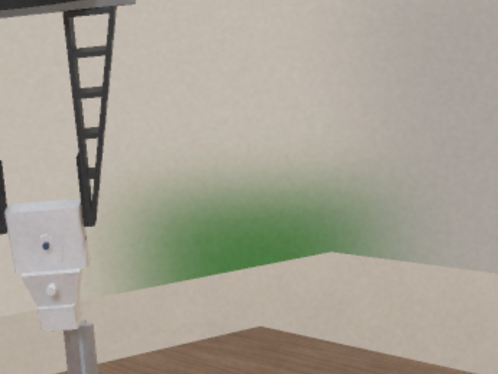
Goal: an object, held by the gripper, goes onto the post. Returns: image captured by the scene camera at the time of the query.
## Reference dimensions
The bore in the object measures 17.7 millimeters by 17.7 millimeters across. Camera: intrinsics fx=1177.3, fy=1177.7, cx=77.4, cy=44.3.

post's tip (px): (78, 324)
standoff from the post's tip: 4 mm
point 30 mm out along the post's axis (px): (72, 271)
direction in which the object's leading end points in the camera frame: [0.15, 0.96, 0.23]
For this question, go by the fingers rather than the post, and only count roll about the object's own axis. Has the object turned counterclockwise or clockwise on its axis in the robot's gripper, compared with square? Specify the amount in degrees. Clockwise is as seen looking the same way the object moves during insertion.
5 degrees clockwise
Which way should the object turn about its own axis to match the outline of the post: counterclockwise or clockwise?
clockwise
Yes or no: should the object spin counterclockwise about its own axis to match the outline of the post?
no
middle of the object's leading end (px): (62, 322)
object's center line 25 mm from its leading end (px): (55, 280)
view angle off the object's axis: 64 degrees
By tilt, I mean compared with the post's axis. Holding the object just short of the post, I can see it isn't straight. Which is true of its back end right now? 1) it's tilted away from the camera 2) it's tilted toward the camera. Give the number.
2
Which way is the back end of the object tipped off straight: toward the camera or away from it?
The back end is tipped toward the camera.
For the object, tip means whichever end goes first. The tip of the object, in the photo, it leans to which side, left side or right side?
right
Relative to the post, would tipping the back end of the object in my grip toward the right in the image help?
Yes
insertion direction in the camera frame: [0.10, 0.99, 0.06]
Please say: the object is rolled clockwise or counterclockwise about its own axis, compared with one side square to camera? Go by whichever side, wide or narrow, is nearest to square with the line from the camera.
clockwise
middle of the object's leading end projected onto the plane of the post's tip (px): (63, 328)
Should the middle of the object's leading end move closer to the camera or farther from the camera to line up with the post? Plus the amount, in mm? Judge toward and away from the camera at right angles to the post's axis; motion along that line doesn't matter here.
Can't tell exactly from this view: somewhere between 0 mm and 12 mm farther. I'd look again from closer, or from another side.
